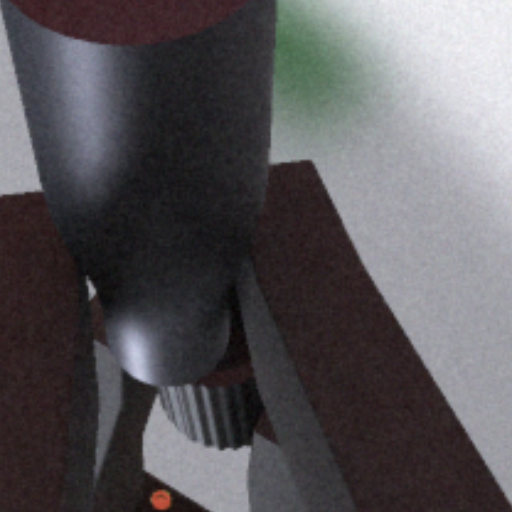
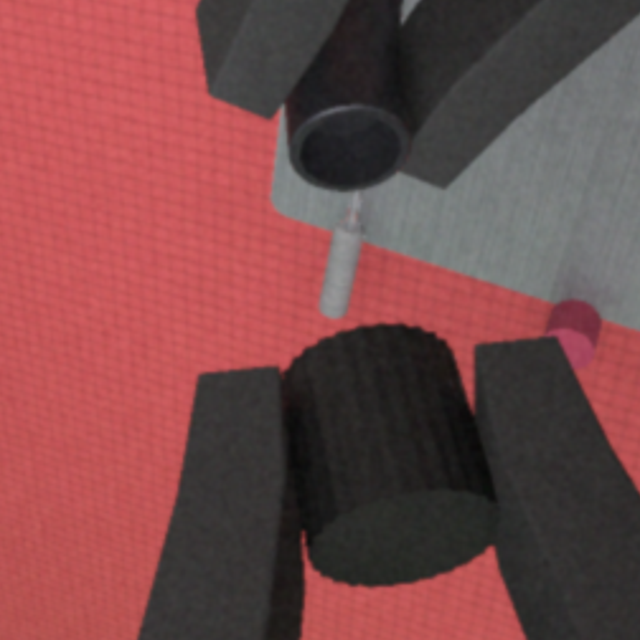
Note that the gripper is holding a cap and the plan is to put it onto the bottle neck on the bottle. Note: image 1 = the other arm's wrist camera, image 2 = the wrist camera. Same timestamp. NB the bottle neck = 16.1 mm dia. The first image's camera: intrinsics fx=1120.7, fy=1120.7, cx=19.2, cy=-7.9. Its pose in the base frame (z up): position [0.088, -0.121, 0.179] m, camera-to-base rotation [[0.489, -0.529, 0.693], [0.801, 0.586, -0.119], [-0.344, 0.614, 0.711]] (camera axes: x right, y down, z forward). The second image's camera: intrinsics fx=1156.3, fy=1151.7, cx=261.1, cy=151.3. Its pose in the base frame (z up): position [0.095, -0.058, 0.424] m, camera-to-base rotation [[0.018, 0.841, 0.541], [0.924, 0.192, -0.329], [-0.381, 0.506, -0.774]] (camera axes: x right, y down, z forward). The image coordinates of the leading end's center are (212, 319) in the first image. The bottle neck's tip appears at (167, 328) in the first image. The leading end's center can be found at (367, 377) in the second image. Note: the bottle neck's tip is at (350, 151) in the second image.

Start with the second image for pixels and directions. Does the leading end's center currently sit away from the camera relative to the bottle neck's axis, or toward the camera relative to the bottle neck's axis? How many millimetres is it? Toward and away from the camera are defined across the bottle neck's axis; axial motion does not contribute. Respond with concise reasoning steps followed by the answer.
The second image: leading end at (367, 377), bottle neck at (350, 151)
The first image: leading end at (212, 319), bottle neck at (167, 328)
Let g be the gap along the axis, d the offset away from the second image's camera, and s the offset to the right in the second image
s ≈ -1.8 mm
In the second image it looks 28.0 mm out along the axis: 0.72 g + 0.69 d + 0.01 s = 28.0
In the first image it looks -0.9 mm out along the axis: 0.43 g - 0.73 d + 0.53 s = -0.9
Solving: g = 24.9 mm, d = 14.6 mm
Final answer: away, 14.6 mm
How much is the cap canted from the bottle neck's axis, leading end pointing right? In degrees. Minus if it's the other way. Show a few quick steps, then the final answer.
Leading end at (367, 377)
20 mm back along its center line: (403, 526)
If it were straight, that would be at (387, 529)
The difference has a component of 16.3 px right
At about 9.0 px/mm, that's 16.3 / 9.0 = 1.8 mm
Its rear end leans asin(1.8 / 20) = 5° that way, so its leading end points left
Final answer: -5
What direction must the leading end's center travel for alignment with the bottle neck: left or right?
right
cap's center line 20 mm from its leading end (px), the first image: (223, 379)
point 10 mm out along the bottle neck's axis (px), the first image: (170, 360)
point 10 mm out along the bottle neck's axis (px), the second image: (358, 209)
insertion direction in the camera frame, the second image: [-0.05, -0.71, 0.70]
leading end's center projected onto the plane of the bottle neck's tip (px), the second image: (346, 225)
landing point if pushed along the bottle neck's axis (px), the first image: (211, 237)
